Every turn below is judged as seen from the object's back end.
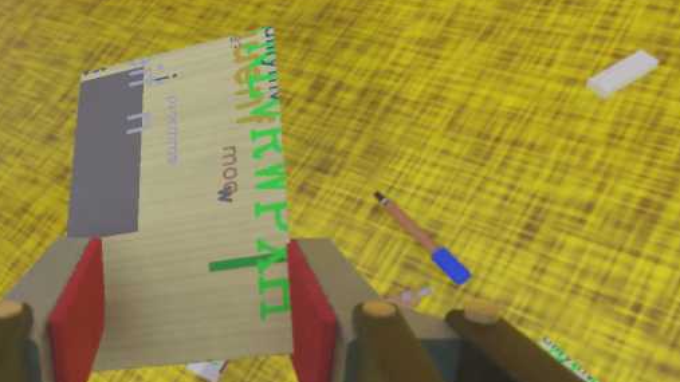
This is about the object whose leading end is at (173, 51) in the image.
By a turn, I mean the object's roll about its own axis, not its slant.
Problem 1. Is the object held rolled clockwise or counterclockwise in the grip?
Counterclockwise

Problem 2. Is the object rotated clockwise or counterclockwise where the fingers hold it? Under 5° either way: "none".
Counterclockwise
